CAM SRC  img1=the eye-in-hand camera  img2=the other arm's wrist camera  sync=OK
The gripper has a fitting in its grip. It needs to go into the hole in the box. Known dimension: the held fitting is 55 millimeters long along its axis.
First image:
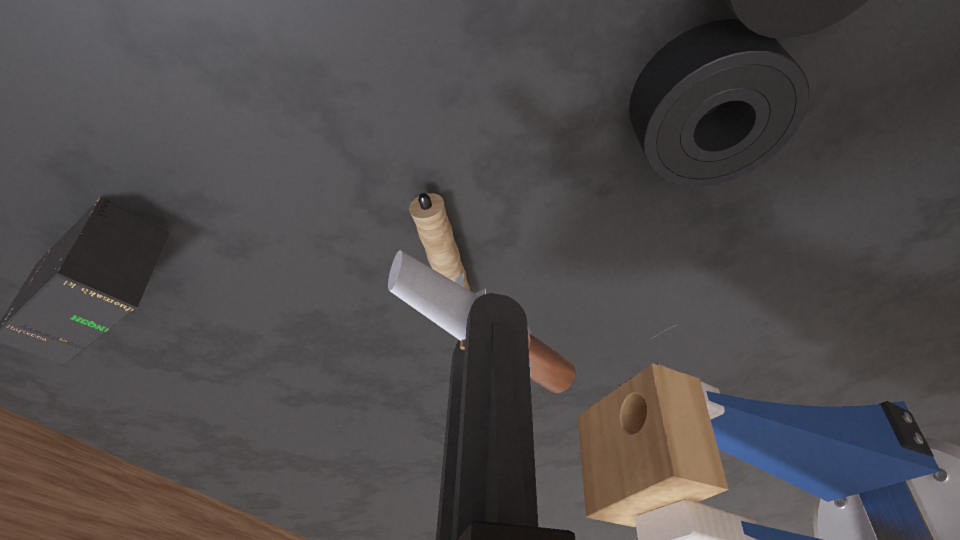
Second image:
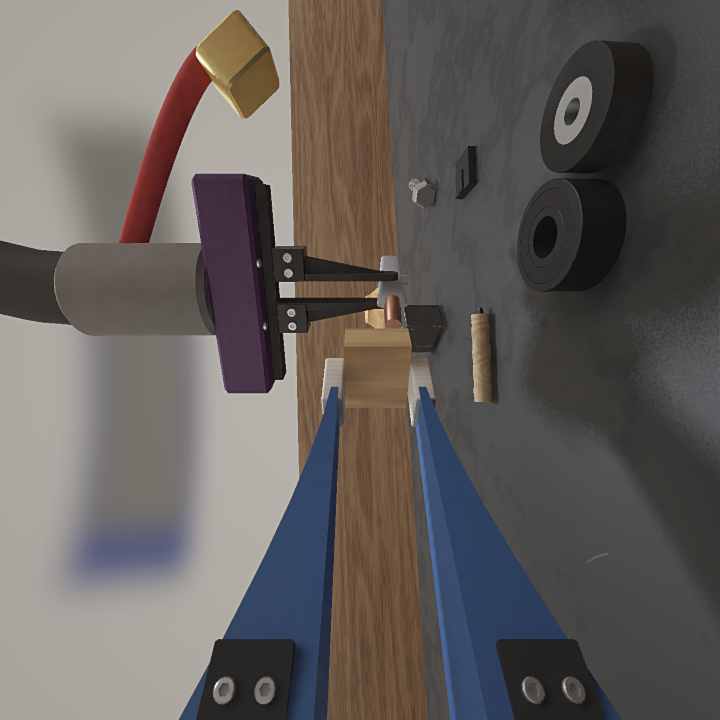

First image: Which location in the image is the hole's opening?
(632, 413)
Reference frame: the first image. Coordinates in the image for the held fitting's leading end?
(561, 376)
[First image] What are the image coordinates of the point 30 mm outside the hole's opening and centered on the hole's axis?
(533, 385)
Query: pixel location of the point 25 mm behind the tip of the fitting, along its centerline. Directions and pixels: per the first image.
(494, 333)
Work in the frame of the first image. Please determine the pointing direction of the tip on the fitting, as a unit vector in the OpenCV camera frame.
[0.70, 0.50, 0.51]
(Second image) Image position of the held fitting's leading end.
(393, 324)
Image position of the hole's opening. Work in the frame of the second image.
(386, 346)
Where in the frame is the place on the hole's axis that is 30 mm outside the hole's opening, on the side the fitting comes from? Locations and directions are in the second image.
(383, 317)
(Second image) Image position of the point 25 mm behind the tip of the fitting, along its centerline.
(391, 291)
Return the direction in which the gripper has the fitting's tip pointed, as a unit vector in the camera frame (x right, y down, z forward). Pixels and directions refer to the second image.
[-0.02, 0.81, -0.58]
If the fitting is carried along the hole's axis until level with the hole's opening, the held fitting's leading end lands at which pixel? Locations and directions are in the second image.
(396, 346)
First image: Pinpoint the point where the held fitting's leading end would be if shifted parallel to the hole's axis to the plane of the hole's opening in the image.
(630, 396)
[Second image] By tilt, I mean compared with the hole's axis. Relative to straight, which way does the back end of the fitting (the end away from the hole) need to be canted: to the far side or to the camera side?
Far side
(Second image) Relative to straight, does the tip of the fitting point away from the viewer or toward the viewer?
away
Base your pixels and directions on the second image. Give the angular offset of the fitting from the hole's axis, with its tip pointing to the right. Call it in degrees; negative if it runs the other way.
-4
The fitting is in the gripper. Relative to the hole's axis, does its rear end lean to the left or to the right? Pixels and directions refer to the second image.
right
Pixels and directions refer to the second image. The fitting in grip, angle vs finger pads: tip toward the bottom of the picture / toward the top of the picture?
down
